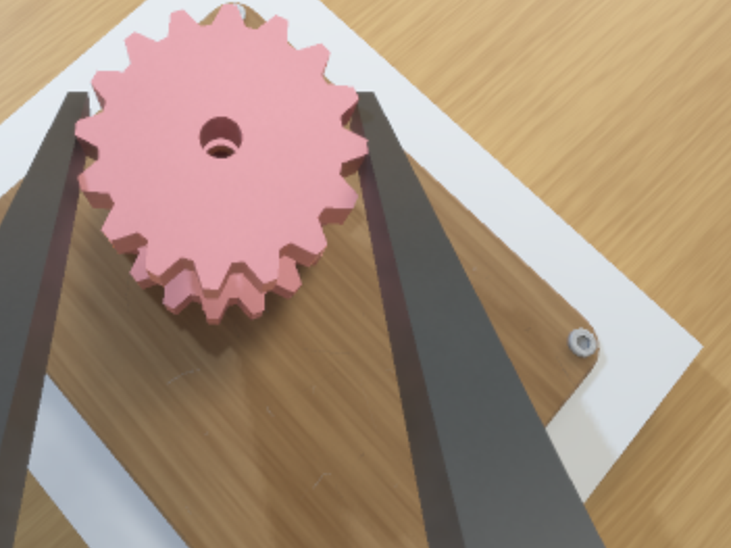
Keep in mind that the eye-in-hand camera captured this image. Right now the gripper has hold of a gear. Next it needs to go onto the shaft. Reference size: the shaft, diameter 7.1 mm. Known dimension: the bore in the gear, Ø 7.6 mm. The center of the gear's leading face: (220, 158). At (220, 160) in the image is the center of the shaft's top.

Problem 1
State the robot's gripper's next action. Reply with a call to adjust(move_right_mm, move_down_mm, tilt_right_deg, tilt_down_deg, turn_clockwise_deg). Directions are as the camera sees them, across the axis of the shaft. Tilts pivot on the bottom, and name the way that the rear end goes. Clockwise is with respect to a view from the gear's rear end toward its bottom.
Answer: adjust(0.0, 0.1, 0, 0, 0)
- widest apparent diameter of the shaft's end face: 21 px
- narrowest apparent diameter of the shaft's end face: 20 px
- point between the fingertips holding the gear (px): (220, 108)
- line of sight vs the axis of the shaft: 14°
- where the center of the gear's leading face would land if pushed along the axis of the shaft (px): (220, 160)
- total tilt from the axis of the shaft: 0°
